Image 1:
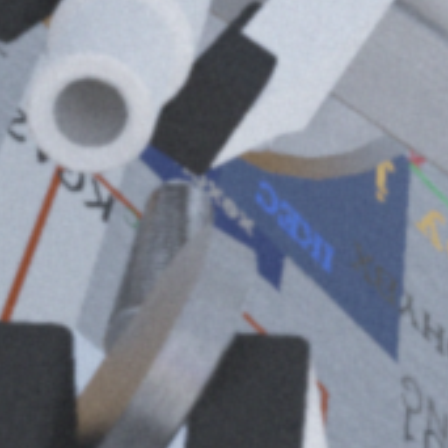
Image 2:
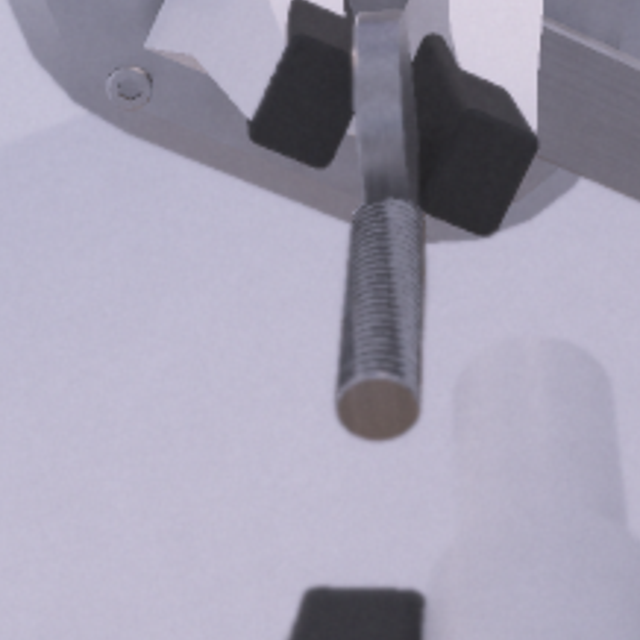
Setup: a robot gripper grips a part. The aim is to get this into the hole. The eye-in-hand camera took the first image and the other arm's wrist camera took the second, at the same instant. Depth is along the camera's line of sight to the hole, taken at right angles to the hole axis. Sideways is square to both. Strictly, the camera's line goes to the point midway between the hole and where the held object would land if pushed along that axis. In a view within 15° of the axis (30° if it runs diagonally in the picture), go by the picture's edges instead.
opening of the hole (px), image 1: [89, 115]
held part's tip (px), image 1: [179, 211]
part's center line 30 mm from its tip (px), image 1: [133, 387]
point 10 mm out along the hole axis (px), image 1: [69, 159]
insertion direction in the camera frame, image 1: [0.00, -0.27, 0.96]
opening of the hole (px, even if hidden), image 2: [532, 398]
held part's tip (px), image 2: [377, 410]
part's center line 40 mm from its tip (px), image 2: [394, 124]
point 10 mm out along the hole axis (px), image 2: [528, 313]
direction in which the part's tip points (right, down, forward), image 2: [0.12, 0.52, -0.85]
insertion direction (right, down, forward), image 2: [0.12, 0.52, -0.85]
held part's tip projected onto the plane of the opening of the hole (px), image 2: [376, 434]
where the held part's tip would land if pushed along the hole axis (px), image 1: [182, 198]
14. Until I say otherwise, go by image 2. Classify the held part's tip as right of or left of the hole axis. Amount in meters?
left, 0.0104 m
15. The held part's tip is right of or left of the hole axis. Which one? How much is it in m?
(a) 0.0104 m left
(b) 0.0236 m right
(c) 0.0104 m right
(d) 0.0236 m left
a
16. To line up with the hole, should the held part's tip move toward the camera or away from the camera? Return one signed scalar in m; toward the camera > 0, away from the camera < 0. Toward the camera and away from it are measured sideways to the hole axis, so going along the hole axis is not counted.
0.0028
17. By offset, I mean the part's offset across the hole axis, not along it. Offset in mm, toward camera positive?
-2.8 mm
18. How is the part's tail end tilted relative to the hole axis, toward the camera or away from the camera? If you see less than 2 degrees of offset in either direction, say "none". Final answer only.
none
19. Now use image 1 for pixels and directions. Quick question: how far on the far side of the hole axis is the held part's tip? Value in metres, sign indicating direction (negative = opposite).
0.0045
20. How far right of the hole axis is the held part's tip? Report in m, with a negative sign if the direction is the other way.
0.0098
